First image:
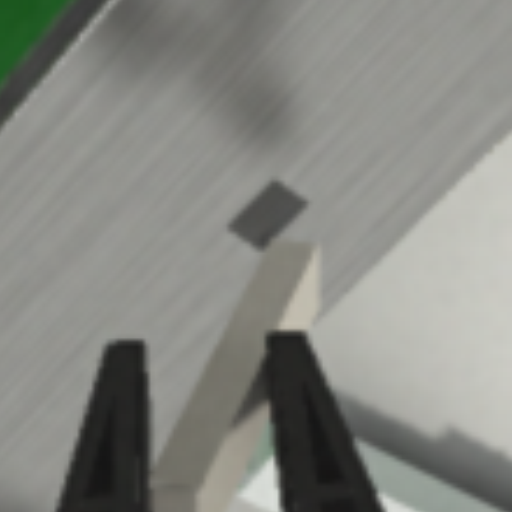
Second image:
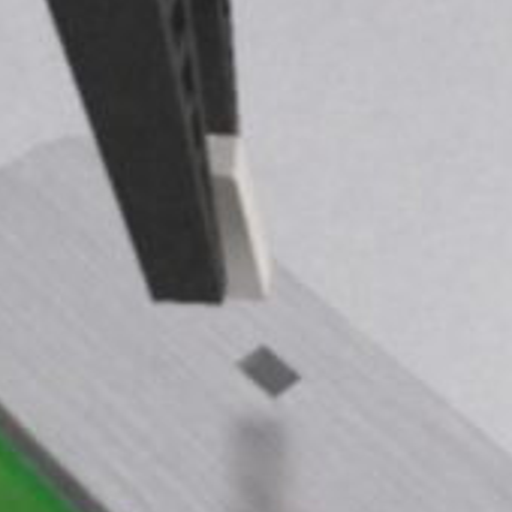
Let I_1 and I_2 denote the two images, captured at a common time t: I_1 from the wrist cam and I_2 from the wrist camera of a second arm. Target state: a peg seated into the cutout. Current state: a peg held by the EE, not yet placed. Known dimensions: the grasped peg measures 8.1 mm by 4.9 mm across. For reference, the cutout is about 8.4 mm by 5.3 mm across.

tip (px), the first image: (296, 271)
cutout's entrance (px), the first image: (267, 215)
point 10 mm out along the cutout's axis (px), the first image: (273, 263)
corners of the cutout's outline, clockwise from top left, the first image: (273, 177), (309, 202), (261, 252), (225, 228)
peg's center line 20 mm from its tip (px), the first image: (240, 387)
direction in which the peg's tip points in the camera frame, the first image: [0.34, -0.57, 0.75]
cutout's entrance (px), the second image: (268, 371)
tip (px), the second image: (238, 282)
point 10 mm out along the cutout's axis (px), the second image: (262, 326)
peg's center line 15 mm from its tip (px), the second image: (225, 239)
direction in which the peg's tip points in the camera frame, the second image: [-0.01, 0.24, 0.97]
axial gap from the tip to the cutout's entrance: 16.3 mm
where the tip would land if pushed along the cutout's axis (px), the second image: (249, 358)
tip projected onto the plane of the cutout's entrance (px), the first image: (285, 191)
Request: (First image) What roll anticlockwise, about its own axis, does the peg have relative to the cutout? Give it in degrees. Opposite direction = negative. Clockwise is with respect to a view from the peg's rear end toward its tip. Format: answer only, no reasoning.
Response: 42
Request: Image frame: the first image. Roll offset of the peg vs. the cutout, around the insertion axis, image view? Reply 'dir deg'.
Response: ccw 42
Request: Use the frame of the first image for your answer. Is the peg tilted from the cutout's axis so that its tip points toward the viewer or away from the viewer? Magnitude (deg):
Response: 0°
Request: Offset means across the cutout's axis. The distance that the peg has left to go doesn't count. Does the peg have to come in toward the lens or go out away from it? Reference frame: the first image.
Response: out
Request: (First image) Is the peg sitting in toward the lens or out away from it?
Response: in
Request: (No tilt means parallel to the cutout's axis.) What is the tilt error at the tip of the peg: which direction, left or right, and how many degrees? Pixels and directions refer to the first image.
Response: Right, 20°
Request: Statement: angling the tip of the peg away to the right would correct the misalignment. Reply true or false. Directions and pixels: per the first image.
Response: false
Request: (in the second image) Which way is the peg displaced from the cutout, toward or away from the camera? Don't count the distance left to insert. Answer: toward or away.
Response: away
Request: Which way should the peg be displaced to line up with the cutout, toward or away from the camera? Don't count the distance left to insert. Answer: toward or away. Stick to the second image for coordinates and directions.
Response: toward
